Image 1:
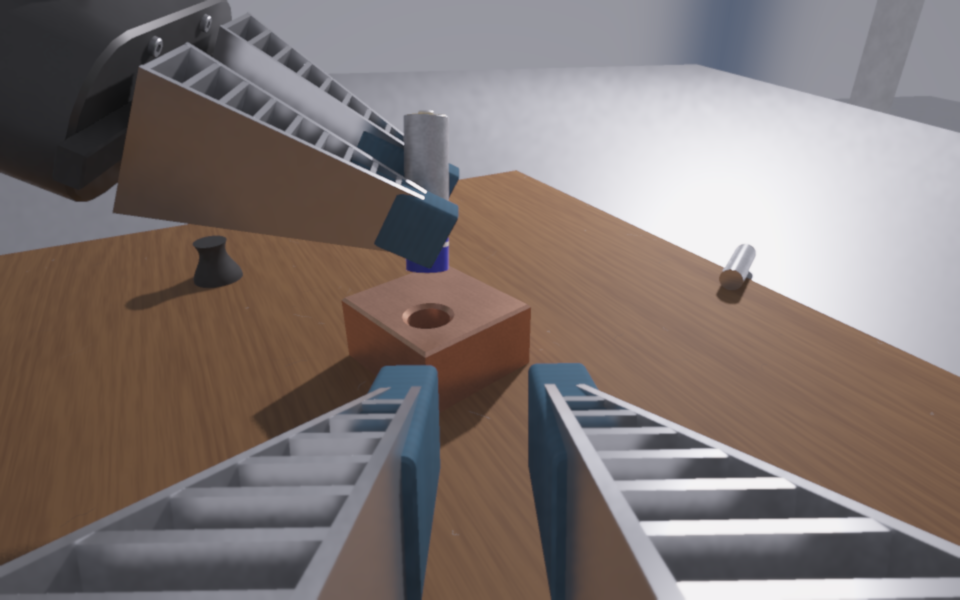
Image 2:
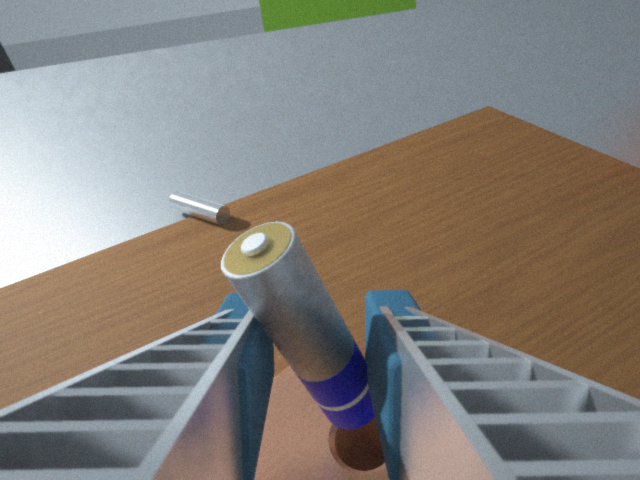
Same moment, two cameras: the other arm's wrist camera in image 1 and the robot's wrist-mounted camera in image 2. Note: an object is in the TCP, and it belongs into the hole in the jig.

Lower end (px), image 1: (427, 270)
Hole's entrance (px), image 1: (428, 315)
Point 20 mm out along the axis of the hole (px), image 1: (425, 263)
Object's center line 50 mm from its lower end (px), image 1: (425, 115)
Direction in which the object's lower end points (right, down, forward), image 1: [-0.01, 0.97, 0.22]
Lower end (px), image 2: (353, 401)
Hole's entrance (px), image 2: (363, 438)
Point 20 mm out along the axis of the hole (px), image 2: (358, 394)
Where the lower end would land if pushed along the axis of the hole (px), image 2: (357, 437)
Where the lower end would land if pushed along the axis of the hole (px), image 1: (429, 313)
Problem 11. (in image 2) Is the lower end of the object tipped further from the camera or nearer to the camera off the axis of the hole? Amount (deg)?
Nearer, 2°
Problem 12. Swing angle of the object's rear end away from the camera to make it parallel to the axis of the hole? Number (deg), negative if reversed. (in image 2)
-2
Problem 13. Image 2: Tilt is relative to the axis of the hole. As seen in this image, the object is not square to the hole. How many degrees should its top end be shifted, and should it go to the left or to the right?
15 degrees, to the right
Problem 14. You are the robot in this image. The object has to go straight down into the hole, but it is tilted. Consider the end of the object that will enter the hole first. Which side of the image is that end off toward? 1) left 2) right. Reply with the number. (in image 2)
2
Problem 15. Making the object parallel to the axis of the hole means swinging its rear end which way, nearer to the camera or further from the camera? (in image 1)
Nearer
